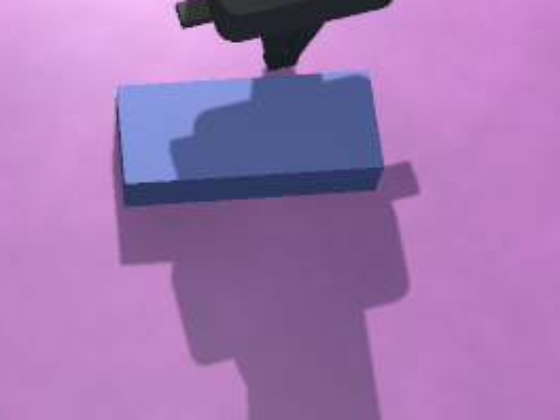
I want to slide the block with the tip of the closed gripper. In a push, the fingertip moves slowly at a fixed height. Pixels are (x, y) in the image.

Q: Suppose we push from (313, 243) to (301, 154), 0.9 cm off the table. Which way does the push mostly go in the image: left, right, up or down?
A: up

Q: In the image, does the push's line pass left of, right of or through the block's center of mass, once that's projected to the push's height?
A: Right of it

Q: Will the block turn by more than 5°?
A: Yes
